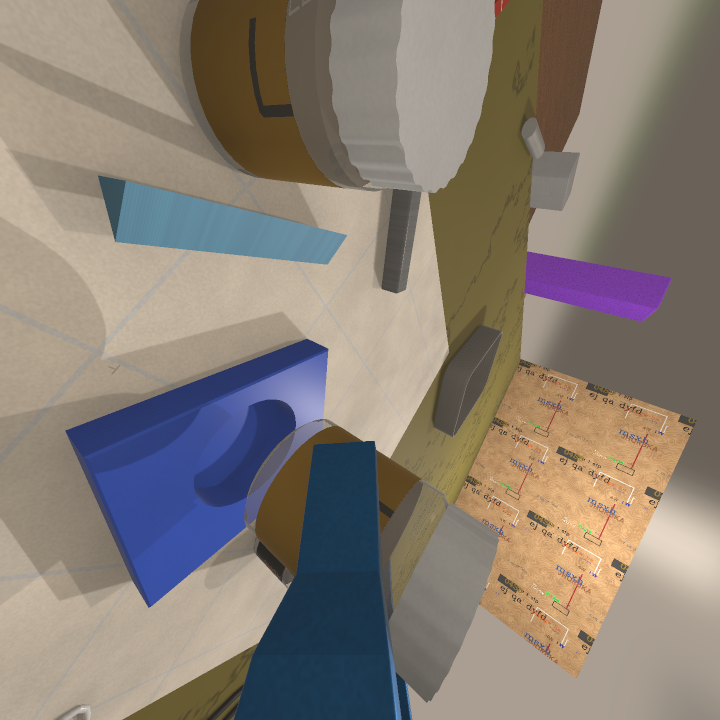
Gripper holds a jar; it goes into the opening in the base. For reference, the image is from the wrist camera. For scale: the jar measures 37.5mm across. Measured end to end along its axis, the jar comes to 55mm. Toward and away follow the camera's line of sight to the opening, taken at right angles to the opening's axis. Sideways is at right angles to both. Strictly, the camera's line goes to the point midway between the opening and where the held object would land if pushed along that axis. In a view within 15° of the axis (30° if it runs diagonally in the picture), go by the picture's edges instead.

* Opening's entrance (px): [252, 452]
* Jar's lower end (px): [292, 470]
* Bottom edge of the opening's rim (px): [207, 505]
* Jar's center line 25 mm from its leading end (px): [357, 522]
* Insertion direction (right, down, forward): [-0.79, -0.36, 0.49]
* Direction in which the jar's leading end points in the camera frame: [-0.80, -0.39, 0.46]
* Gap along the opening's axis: 23 mm
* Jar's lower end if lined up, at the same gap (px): [296, 489]
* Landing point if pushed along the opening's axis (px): [246, 433]
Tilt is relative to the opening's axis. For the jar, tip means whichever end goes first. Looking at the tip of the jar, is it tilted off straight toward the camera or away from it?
Toward
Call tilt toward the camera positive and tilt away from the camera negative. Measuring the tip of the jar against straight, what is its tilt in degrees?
+3°
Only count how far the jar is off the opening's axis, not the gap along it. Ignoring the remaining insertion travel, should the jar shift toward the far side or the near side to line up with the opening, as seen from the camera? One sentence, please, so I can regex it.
It should shift toward the far side.
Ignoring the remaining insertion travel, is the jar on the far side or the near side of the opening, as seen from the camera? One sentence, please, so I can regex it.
It is on the near side.
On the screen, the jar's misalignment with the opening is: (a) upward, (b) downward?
(a) upward
